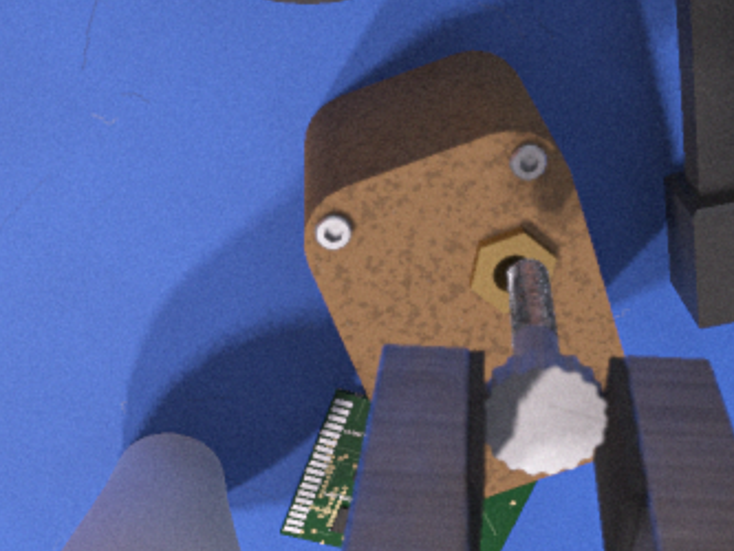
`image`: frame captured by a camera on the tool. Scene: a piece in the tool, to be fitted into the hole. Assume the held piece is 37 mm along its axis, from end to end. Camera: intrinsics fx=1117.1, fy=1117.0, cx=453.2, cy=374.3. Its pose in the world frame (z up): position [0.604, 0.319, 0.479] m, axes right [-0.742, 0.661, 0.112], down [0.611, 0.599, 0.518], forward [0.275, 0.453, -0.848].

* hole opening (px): [513, 274]
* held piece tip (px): [528, 276]
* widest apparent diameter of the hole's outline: 42 px
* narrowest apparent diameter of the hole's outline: 37 px
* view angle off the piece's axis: 26 degrees
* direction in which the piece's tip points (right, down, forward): [0.01, -0.51, 0.86]
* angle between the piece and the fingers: 7 degrees
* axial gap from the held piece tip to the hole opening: 10 mm
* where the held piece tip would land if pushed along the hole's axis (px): [516, 245]
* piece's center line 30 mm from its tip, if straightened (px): [571, 390]
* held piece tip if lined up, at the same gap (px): [525, 306]
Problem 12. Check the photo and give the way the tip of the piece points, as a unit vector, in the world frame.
[-0.08, 0.09, -0.99]
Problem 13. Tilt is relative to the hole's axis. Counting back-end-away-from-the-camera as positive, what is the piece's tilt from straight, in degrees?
-3 degrees
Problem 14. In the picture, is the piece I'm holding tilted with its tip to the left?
No
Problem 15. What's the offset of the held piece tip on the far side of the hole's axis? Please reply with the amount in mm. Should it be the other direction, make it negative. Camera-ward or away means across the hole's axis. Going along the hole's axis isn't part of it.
-4
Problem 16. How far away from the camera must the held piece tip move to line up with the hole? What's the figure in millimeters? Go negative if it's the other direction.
4
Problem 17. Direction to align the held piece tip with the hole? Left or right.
left
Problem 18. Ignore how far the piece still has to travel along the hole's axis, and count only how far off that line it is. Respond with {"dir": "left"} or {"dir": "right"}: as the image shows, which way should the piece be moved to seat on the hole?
{"dir": "left"}
